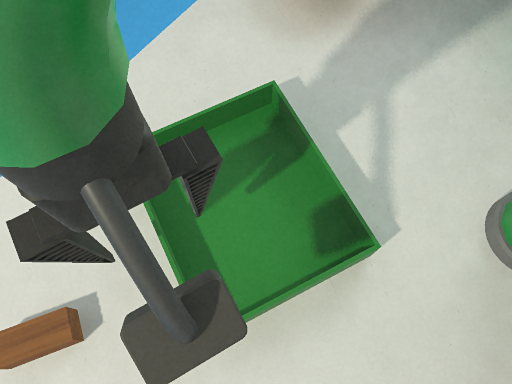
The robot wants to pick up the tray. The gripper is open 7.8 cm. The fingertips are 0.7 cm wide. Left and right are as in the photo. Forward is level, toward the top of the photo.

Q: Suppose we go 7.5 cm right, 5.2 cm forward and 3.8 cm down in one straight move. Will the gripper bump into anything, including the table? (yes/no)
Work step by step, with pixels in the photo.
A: Path of the gripper's tip: (155, 235) to (243, 195)
Height above the table: 6.1 cm to 2.4 cm
Nothing is in the way.
Answer: no
